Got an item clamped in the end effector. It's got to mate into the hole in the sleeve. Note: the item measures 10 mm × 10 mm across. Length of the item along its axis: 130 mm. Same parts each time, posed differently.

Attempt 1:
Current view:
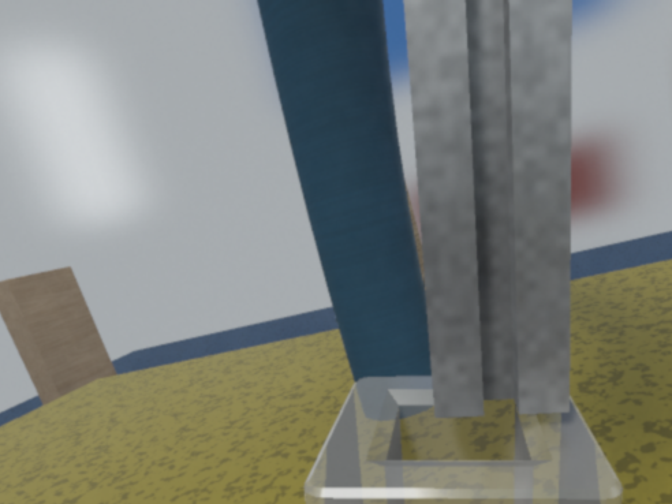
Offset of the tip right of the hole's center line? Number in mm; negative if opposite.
3.1
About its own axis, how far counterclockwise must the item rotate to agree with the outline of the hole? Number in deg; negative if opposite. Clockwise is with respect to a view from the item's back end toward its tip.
-1
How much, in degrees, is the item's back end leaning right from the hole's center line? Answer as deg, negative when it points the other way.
-2
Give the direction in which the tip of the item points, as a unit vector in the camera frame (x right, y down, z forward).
[0.08, 0.96, 0.27]

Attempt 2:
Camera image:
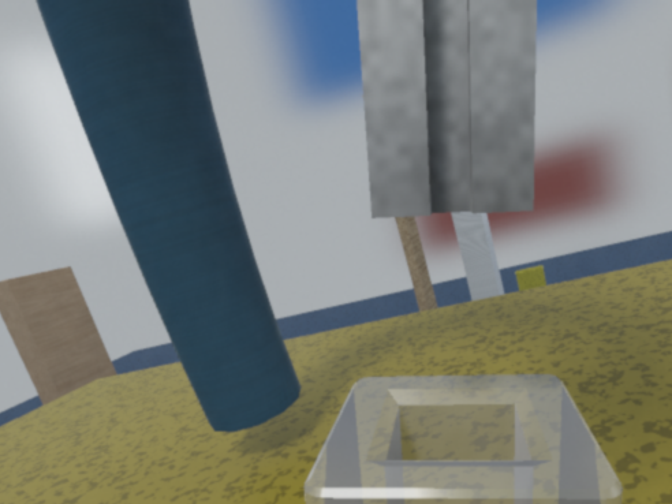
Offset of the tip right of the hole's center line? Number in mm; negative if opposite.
0.0
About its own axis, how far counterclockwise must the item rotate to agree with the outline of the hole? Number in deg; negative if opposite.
0
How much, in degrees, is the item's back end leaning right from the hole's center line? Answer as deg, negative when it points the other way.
0
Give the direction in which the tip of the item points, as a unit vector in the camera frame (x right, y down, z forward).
[0.05, 0.96, 0.27]

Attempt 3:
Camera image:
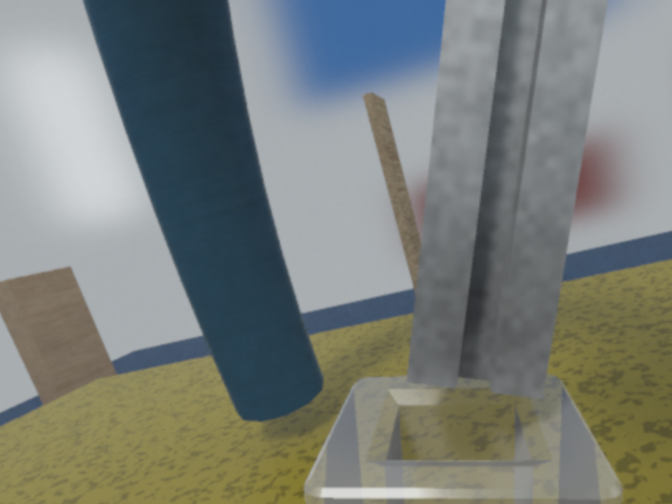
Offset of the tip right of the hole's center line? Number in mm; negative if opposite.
1.2
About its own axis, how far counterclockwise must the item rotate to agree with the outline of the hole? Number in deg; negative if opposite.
0
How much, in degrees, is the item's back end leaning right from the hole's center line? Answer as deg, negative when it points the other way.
8
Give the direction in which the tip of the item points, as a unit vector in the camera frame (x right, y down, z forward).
[-0.10, 0.97, 0.21]
